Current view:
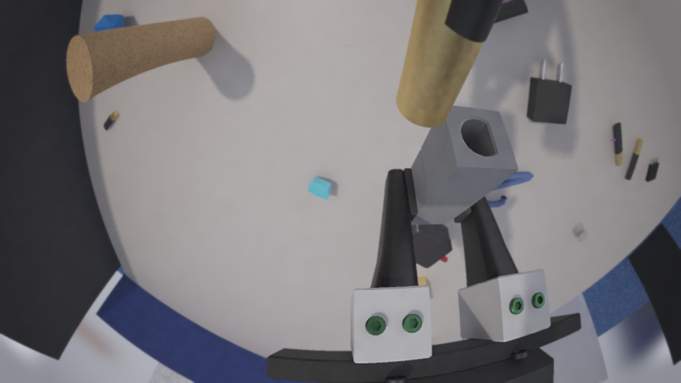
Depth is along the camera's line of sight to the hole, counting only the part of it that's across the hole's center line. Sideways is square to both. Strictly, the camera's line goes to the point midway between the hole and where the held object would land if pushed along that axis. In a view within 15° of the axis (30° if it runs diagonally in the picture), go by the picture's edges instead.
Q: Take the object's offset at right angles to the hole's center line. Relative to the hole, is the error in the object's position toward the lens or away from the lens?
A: Toward the lens
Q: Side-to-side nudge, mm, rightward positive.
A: 12.0 mm
